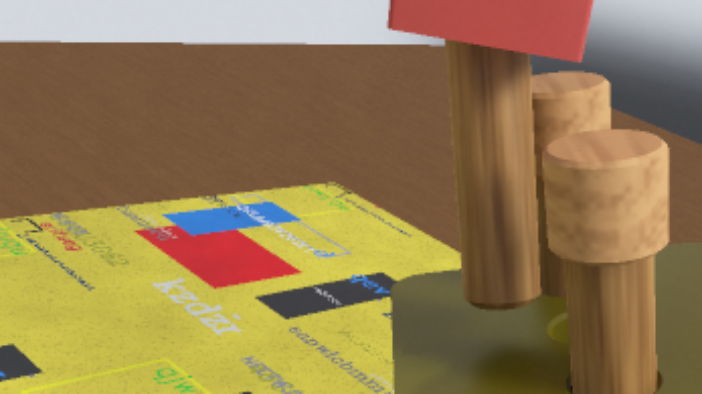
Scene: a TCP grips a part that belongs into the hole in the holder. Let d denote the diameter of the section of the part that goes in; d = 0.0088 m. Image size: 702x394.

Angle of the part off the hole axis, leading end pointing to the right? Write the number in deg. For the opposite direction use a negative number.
-2
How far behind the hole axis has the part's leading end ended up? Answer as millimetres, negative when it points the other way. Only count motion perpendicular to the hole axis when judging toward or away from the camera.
-0.2
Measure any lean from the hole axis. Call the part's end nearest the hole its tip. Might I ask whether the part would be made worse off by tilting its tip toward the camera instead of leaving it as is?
Yes
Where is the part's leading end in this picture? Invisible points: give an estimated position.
[502, 302]
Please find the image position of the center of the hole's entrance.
[590, 326]
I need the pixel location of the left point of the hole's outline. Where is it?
[551, 329]
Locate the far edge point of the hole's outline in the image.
[587, 310]
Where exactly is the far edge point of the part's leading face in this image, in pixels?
[503, 295]
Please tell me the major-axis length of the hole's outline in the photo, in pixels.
78
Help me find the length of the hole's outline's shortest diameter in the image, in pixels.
34
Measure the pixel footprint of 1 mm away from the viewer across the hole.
3.7
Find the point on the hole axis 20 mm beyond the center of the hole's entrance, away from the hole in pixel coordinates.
[581, 155]
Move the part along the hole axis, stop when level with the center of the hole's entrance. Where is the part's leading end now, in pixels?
[505, 333]
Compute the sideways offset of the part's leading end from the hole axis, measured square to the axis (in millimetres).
9.8
